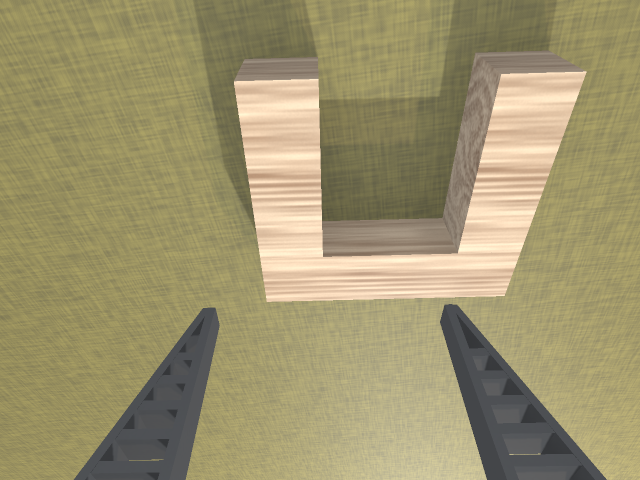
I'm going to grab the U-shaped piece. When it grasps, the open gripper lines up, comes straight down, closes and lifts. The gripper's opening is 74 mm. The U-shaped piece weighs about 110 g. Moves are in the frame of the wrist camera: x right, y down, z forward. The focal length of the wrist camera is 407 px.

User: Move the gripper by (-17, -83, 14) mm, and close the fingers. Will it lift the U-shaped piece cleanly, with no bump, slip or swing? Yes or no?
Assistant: Yes

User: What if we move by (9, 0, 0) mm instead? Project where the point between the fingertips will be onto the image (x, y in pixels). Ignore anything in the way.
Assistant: (358, 314)

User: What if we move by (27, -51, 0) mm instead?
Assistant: (412, 159)

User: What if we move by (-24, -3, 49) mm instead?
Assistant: (274, 288)

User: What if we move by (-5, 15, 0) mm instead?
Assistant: (315, 359)
